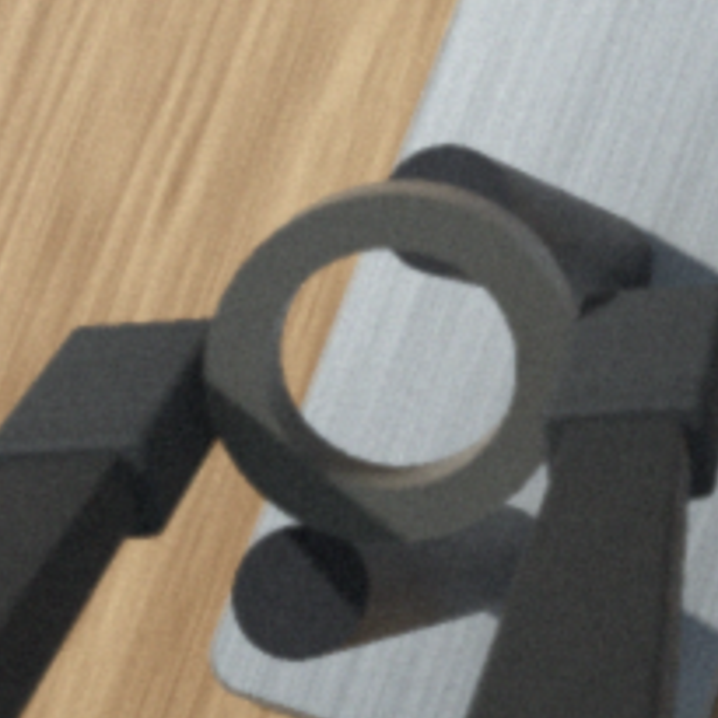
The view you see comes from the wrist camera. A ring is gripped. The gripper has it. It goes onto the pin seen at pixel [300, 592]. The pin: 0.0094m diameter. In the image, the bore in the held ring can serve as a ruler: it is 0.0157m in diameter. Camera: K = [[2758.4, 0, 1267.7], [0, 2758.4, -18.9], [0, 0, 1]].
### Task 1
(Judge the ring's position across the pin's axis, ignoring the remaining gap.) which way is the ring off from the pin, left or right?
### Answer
right
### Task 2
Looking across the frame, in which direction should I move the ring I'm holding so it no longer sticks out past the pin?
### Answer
To the left.
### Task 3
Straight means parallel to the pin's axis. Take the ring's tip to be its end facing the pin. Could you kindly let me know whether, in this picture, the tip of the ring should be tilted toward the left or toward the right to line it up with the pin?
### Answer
The tip should be tilted toward the right.
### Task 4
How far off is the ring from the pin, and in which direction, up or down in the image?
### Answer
16.3 mm up
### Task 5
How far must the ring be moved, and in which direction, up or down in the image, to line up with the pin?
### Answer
16.3 mm down
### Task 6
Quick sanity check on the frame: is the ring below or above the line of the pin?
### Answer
Above
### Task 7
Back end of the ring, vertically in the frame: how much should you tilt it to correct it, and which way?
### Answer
14°, up
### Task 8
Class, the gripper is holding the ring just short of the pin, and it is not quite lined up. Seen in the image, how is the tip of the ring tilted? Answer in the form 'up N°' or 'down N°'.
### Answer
up 14°
